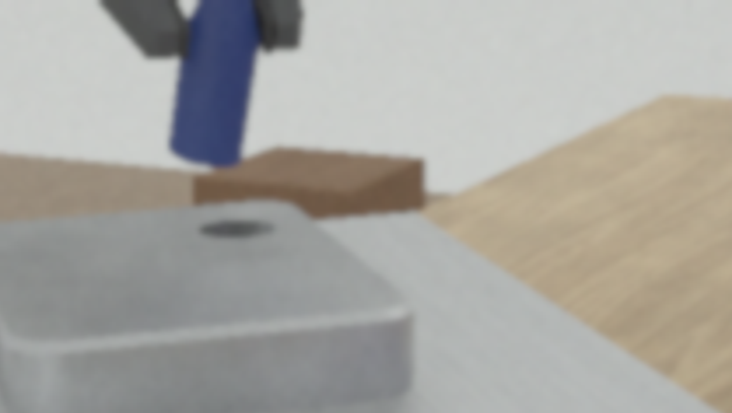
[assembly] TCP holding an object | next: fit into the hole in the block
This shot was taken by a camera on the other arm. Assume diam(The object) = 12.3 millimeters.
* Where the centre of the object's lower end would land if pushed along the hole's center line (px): (207, 231)
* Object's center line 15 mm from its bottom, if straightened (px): (199, 55)
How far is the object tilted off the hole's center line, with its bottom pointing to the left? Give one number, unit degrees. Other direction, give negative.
11
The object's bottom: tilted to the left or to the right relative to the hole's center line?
Left
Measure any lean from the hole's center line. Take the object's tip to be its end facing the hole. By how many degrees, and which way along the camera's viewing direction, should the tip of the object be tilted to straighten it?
5° toward the camera
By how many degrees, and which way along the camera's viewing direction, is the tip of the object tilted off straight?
5° away from the camera
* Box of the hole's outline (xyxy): [198, 220, 275, 238]
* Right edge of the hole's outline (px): (275, 227)
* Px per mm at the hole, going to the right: 5.9
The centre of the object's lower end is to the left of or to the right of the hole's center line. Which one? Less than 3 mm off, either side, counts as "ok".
Left
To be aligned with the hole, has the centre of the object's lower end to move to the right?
Yes
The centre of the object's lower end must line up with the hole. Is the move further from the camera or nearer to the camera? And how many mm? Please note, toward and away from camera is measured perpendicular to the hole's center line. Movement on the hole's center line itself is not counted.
Unclear from this view: probably between 8 mm nearer and 3 mm further. A closer look or another angle would help.
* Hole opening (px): (237, 228)
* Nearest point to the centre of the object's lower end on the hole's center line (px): (234, 154)
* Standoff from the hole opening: 12 mm
